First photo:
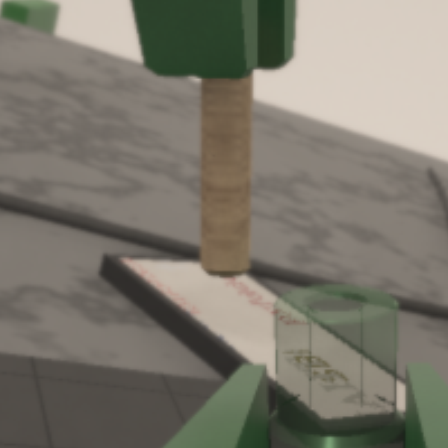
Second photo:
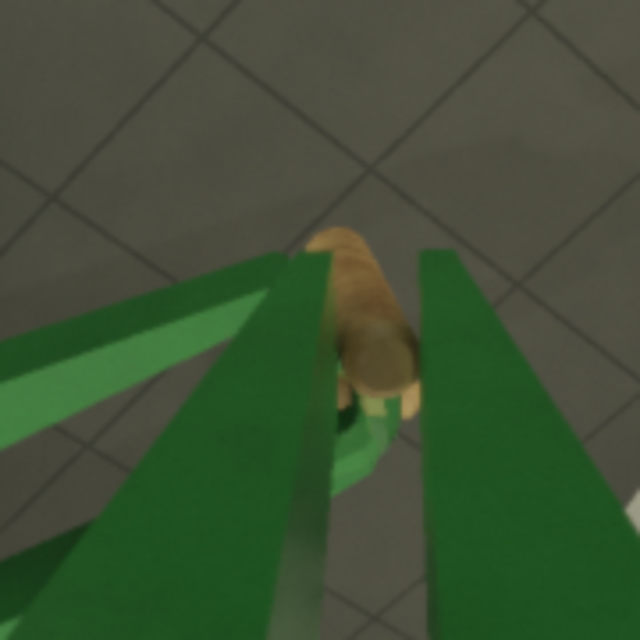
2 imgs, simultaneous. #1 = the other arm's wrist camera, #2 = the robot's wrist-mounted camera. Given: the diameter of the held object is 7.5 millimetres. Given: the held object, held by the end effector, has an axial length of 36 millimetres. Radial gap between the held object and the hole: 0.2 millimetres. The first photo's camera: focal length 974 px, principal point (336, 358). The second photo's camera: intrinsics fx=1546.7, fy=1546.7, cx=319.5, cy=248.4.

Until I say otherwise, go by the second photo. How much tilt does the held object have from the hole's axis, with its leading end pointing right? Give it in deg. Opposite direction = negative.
-7.0

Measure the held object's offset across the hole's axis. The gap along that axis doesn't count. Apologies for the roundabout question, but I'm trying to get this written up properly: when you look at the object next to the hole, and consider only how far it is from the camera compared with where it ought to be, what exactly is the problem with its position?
It's too close to the camera
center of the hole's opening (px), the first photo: (335, 301)
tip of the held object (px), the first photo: (225, 274)
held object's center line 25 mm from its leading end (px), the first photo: (226, 104)
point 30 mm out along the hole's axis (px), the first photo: (333, 84)
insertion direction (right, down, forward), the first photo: [0.01, 0.93, 0.36]
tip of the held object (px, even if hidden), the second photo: (335, 256)
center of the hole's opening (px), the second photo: (327, 408)
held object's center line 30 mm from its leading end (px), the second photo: (375, 343)
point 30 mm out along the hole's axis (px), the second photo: (326, 522)
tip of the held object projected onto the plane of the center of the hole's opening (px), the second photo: (335, 253)
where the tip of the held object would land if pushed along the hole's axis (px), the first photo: (225, 284)
